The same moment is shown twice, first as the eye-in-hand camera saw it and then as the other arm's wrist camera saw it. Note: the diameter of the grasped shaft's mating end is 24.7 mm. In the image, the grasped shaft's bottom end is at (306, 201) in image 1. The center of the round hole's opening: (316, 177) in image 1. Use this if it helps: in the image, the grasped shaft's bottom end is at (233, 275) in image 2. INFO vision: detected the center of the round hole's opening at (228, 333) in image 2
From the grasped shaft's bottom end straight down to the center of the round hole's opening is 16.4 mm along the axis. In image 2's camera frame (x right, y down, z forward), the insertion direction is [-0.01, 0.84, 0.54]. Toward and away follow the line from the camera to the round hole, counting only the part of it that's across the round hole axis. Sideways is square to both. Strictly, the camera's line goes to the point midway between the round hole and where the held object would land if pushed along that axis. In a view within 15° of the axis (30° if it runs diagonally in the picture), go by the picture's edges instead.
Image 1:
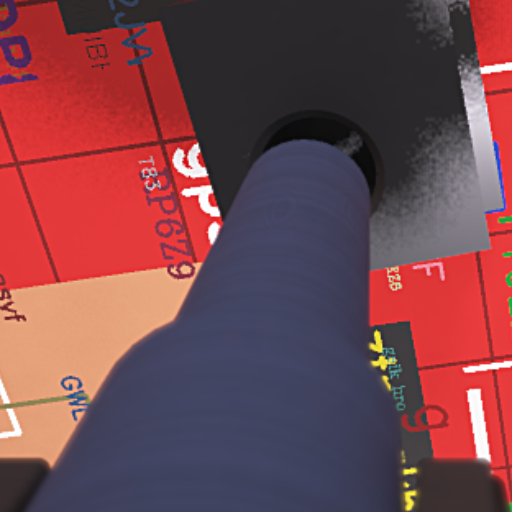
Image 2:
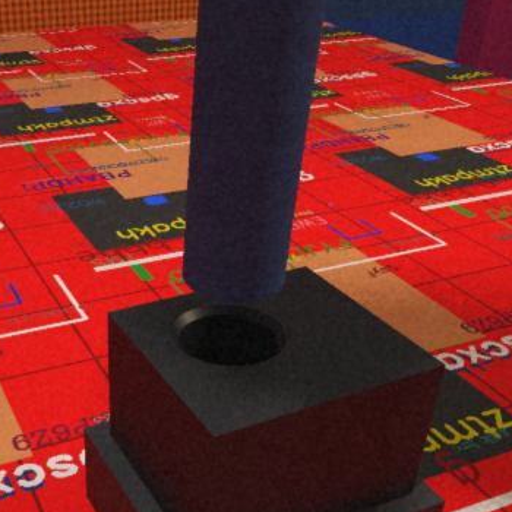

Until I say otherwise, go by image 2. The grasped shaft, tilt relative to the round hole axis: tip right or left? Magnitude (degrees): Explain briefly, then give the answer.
Tip at (233, 275)
50 mm back along its center line: (254, 65)
If it were straight, that would be at (249, 61)
The difference has a component of 5.8 px right
At about 4.89 px/mm, that's 5.8 / 4.89 = 1.2 mm
Its tail end leans asin(1.2 / 50) = 1° that way, so its tip points left
Final answer: left, 1 degree
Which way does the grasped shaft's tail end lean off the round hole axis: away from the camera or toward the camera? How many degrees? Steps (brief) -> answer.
If it were straight, the grasped shaft would be seen about 62° from end-on
It's seen about 59° from end-on
Its tail end leans 62 - 59 = 3° toward the camera, so its tip points away from the camera
Final answer: toward, 3 degrees
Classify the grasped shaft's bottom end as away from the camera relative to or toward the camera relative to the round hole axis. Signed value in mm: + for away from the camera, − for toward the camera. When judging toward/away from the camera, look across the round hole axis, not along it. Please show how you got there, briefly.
Image 2: tip at (233, 275), round hole at (228, 333)
Image 1: tip at (306, 201), round hole at (316, 177)
Let g be the gap along the axis, d the offset away from image 2's camera, and s the offset to the right in image 2
s ≈ 0.0 mm
In image 2 it looks 13.9 mm out along the axis: 0.85 g + 0.53 d = 13.9
In image 1 it looks 0.0 mm across the axis (right is positive): -1.0 d - 0.05 s = 0.0
Solving: g = 16.4 mm, d = 0.0 mm
Final answer: 0.0
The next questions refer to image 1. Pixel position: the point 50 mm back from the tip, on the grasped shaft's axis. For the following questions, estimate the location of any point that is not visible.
(279, 316)
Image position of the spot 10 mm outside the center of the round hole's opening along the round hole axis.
(310, 191)
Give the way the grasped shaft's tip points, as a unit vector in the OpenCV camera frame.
[-0.09, -0.36, 0.93]
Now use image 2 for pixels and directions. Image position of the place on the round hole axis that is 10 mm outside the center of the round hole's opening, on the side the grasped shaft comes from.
(231, 298)
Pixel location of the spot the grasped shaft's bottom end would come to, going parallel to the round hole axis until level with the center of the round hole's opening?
(228, 333)
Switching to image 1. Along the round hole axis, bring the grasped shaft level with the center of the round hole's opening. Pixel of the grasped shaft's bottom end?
(317, 177)
